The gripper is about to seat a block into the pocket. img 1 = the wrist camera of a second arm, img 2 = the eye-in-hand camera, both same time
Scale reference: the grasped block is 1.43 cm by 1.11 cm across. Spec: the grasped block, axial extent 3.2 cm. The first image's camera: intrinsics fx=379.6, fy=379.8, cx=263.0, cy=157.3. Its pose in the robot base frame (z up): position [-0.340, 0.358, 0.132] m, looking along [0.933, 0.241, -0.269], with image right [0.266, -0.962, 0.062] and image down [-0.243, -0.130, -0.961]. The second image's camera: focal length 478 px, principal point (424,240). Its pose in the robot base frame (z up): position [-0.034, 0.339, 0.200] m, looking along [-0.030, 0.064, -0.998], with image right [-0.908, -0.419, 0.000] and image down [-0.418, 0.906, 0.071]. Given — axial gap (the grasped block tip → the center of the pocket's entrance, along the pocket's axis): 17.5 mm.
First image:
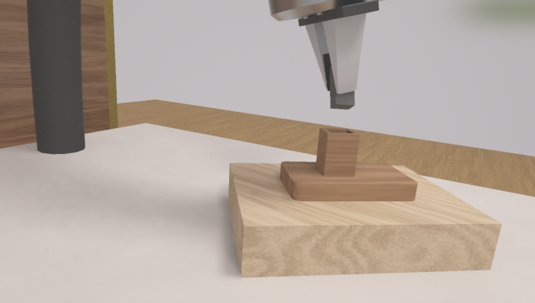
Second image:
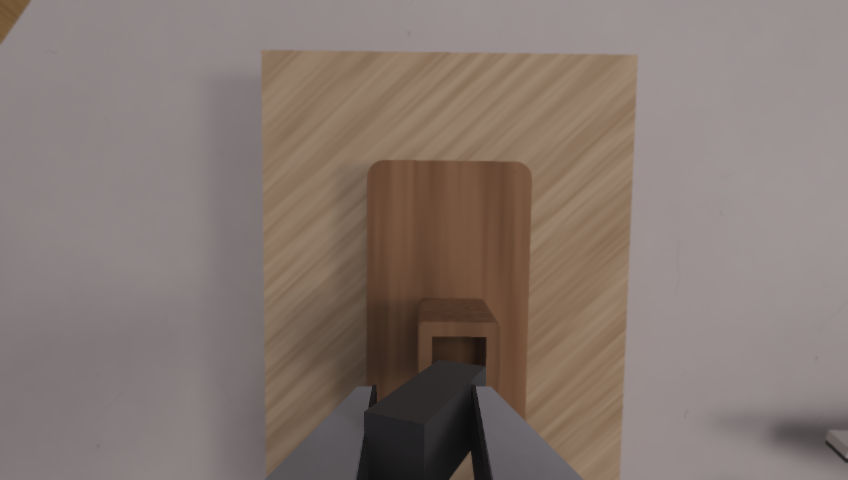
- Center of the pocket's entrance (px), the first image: (339,130)
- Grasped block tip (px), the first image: (342,107)
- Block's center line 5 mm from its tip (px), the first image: (342,100)
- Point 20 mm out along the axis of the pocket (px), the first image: (342,103)
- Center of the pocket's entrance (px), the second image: (458,369)
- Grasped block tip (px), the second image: (461,394)
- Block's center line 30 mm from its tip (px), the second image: (398,456)
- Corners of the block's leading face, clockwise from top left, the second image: (438,359), (486,366), (485,430), (438,421)
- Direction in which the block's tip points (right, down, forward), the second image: [0.42, -0.05, 0.91]
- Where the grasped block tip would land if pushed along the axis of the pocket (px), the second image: (456,367)
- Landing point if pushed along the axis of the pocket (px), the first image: (339,130)
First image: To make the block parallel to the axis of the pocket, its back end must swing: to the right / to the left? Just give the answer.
Right
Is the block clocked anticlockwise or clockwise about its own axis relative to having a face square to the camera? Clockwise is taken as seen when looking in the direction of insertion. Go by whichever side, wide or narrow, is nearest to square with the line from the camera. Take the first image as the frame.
Anticlockwise
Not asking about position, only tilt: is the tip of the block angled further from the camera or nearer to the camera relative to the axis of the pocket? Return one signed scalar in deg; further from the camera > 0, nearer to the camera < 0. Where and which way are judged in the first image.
-24
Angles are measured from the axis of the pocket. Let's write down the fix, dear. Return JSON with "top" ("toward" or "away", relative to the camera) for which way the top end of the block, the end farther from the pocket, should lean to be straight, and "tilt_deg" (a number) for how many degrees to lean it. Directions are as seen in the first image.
{"top": "toward", "tilt_deg": 24}
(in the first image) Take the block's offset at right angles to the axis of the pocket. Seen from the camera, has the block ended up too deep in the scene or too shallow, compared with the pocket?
Too deep
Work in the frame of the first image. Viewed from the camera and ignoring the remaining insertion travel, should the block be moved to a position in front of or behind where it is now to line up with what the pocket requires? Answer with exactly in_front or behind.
in_front
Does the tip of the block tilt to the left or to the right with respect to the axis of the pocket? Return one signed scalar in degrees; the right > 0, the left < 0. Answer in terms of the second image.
24
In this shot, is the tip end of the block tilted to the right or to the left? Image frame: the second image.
It's tilted to the right.
